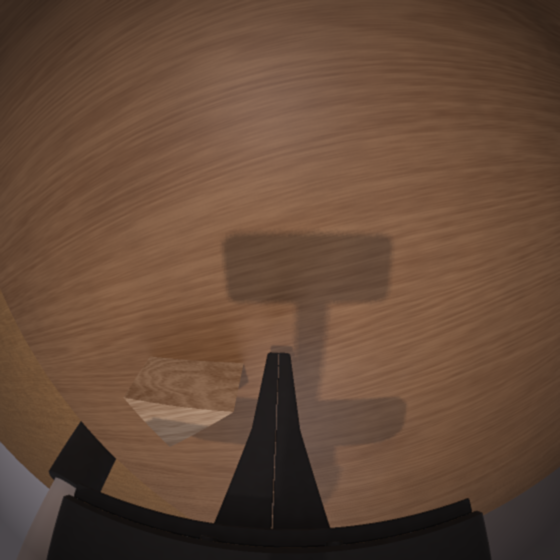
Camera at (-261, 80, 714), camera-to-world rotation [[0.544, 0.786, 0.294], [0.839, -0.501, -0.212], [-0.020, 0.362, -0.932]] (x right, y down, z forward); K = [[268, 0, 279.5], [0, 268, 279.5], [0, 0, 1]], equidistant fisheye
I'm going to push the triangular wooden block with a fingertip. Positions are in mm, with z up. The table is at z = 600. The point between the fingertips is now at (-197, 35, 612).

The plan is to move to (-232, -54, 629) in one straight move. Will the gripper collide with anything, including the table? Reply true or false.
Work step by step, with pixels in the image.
Path of the gripper's tip: (278, 354) to (105, 387)
Height above the table: 12 mm to 29 mm
After 48 mm, a finger hits the triangular wooden block at (189, 408).
Answer: true
